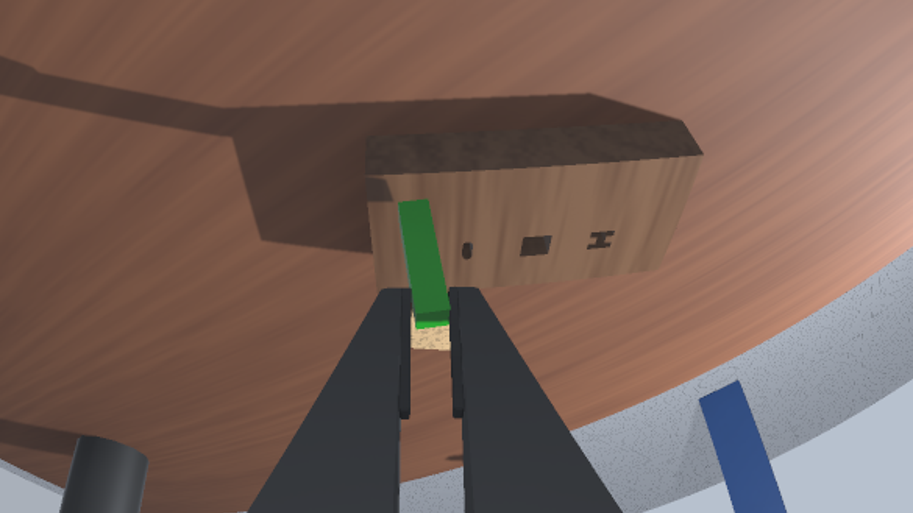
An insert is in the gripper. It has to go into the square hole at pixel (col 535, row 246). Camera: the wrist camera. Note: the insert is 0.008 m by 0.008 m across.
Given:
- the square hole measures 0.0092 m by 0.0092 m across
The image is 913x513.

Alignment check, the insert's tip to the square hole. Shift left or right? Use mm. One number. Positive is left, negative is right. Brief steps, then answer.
Tip at (413, 209), square hole at (535, 246)
Gap along the axis ≈ 4.7 mm
Pushed straight in, it lands at (412, 197)
Its miss has a component of 113.6 px left
Scale that way ≈ 3.45 px/mm
Offset = 113.6 / 3.45 = 32.9 mm
Answer: -32.9
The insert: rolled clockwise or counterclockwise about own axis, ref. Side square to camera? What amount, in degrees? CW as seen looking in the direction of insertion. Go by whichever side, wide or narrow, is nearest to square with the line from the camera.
6° clockwise
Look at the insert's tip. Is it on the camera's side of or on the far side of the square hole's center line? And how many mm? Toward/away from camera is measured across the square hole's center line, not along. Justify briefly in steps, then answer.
Tip at (413, 209), square hole at (535, 246)
Gap along the axis ≈ 4.7 mm
Pushed straight in, it lands at (412, 197)
Its miss has a component of 68.9 px towards the camera
Scale that way ≈ 2.28 px/mm
Offset = 68.9 / 2.28 = 30.2 mm
Answer: 30.2 mm to the camera's side
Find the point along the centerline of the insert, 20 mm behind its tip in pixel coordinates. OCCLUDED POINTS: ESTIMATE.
(424, 271)
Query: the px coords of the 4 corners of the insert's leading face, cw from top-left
(397, 202), (428, 198), (427, 217), (398, 220)
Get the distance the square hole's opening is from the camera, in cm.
18.0 cm
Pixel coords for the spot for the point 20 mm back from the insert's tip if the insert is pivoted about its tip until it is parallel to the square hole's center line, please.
(416, 268)
